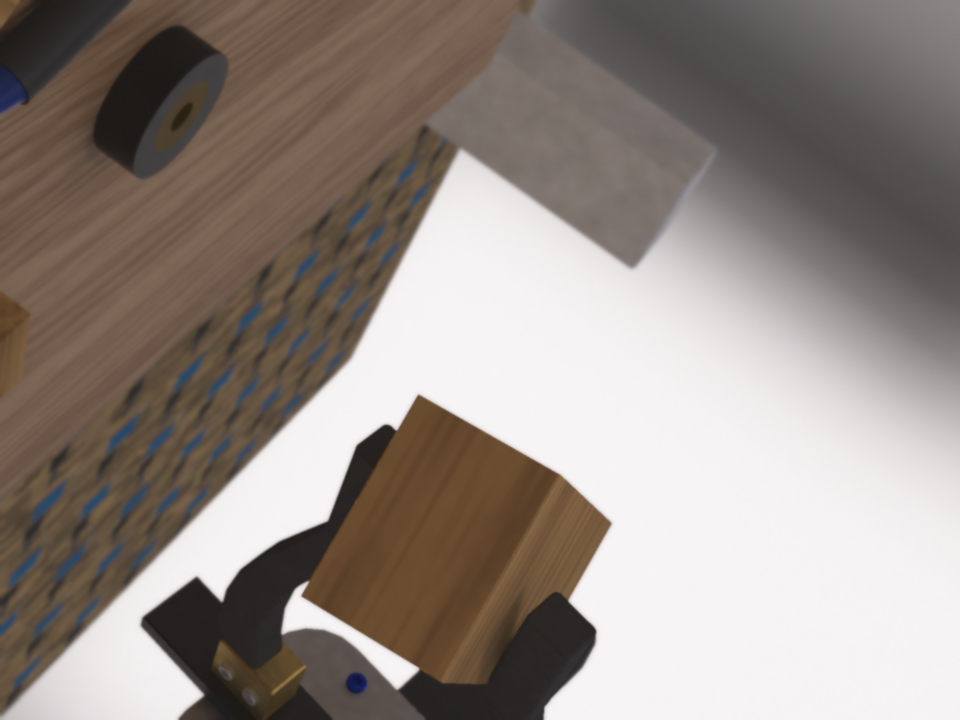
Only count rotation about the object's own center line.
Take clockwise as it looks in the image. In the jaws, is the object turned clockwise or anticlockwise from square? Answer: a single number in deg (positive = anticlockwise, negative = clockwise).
+14
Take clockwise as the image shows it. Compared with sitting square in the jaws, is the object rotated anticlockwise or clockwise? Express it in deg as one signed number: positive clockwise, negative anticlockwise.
-14
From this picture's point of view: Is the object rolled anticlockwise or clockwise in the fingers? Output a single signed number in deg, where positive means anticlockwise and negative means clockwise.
+14
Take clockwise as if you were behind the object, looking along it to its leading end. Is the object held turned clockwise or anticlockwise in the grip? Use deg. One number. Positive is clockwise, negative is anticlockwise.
+14
